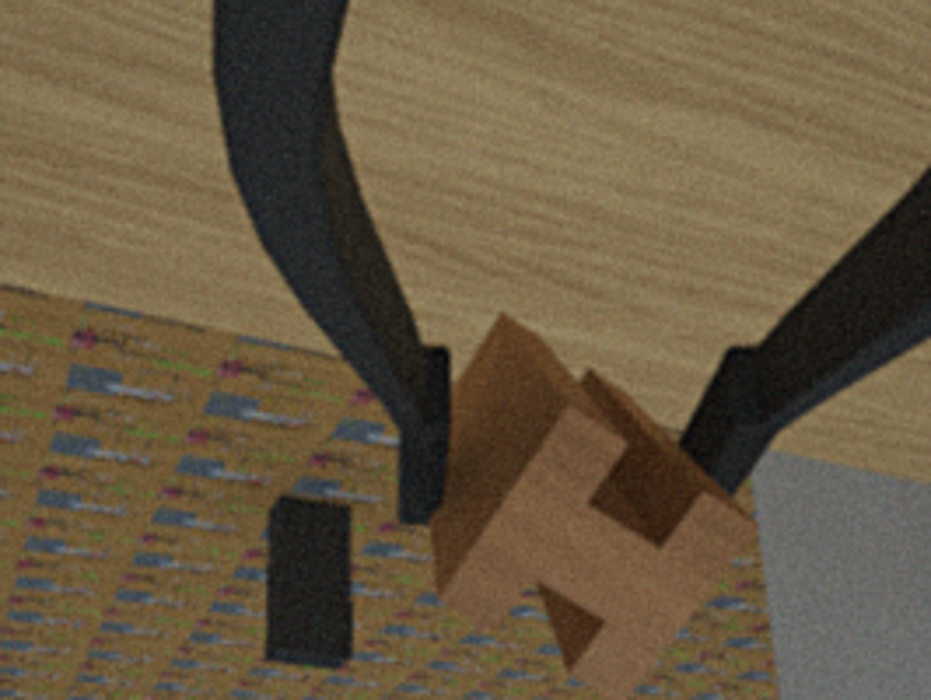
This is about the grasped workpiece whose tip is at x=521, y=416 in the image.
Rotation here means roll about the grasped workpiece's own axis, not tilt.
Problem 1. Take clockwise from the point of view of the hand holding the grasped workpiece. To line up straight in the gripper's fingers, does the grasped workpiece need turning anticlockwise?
yes

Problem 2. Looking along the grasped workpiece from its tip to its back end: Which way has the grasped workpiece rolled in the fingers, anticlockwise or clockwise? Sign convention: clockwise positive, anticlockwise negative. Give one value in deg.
-31.3

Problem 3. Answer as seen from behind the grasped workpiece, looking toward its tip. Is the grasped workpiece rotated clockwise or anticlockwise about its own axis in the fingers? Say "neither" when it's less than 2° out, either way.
clockwise

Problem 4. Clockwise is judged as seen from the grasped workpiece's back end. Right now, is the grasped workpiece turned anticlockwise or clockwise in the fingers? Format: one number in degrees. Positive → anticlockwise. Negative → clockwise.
-31.3
